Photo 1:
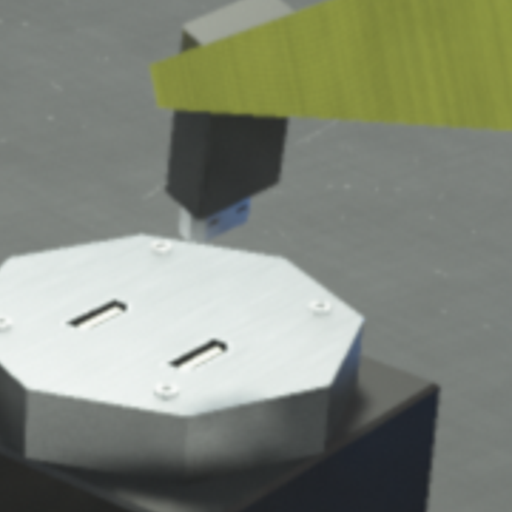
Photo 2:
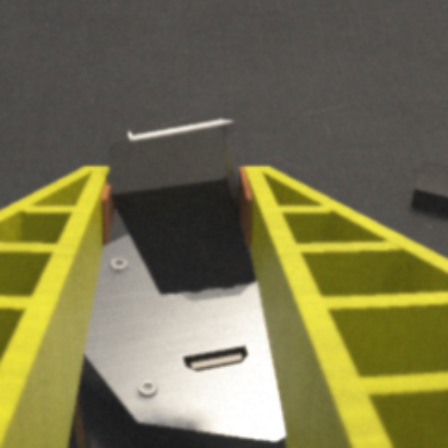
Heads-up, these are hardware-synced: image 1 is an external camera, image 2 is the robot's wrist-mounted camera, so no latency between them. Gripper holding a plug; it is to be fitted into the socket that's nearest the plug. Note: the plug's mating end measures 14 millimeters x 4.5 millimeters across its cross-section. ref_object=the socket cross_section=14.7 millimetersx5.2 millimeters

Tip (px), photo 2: (215, 288)
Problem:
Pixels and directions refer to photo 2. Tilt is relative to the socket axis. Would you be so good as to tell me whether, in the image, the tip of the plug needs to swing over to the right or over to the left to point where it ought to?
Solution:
It needs to swing 10° over to the left.
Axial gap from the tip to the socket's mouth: 0.027 m
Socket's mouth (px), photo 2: (216, 359)
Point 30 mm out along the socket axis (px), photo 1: (210, 203)
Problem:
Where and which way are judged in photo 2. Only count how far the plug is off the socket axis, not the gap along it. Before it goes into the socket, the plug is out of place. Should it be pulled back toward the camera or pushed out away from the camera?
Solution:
Pushed out
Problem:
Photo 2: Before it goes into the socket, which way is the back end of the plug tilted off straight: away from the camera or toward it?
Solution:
The back end is tilted 17° toward the camera.
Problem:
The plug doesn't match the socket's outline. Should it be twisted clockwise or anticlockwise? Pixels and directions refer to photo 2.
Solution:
anticlockwise
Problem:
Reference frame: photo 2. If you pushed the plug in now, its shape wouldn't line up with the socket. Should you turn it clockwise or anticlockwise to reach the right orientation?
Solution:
Turn it anticlockwise.
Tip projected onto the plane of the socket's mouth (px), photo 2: (213, 371)
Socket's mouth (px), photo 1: (200, 355)
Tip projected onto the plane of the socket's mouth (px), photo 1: (208, 363)
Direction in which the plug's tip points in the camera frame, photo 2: [0.20, 0.64, 0.74]
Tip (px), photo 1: (217, 225)
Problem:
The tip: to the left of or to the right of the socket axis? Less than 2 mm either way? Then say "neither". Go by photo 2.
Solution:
neither
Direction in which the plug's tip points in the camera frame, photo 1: [-0.15, 0.70, 0.70]
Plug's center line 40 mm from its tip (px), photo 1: (239, 49)
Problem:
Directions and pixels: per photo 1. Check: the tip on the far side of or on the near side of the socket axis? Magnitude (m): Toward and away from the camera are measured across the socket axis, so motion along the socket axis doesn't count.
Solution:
Near side, 0.003 m
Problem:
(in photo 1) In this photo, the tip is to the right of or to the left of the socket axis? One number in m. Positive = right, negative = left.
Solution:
0.002
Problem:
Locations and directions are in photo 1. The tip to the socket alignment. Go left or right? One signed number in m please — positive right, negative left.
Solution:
-0.002
